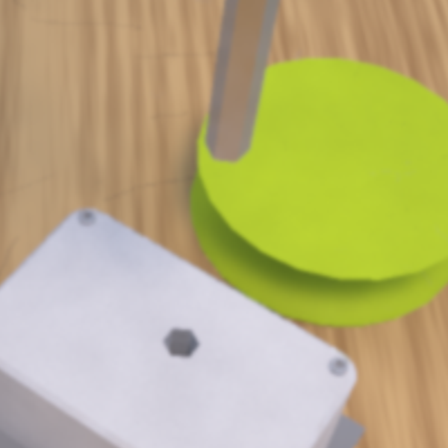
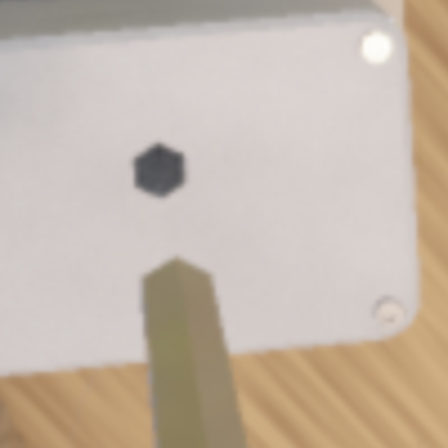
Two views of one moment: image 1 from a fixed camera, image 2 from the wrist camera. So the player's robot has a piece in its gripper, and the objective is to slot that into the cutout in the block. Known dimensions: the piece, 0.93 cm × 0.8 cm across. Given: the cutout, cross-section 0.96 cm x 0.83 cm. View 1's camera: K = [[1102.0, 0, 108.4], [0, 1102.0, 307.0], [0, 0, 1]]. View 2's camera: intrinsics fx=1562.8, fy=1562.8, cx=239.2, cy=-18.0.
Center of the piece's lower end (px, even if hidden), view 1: (226, 147)
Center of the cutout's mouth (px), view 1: (181, 342)
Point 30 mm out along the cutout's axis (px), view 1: (192, 273)
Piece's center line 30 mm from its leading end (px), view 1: (244, 41)
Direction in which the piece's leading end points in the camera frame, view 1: [-0.02, 0.51, 0.86]
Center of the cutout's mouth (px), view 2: (159, 170)
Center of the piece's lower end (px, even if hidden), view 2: (176, 291)
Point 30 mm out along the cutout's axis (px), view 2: (165, 231)
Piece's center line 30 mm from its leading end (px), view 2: (195, 417)
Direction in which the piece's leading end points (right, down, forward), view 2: [-0.10, -0.21, 0.97]
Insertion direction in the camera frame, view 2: [-0.08, -0.17, 0.98]
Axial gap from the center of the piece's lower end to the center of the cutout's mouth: 68 mm
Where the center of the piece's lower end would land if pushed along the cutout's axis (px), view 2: (159, 136)
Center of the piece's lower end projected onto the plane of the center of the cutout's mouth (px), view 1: (194, 328)
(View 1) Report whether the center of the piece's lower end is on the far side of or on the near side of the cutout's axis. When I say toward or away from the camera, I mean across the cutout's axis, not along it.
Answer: Far side
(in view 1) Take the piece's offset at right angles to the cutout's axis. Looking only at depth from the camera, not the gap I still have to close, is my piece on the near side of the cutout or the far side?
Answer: It's on the far side.
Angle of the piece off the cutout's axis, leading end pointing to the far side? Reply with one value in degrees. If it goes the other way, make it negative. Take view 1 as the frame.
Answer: 3
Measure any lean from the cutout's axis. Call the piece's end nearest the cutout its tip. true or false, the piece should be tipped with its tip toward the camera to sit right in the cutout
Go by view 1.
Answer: true
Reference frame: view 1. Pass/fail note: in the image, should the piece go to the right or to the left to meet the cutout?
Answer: To the left
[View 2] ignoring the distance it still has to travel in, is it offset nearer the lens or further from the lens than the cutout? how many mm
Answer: nearer the lens, 6 mm
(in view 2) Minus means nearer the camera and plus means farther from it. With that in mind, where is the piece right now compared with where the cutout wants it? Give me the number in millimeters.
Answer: -6 mm
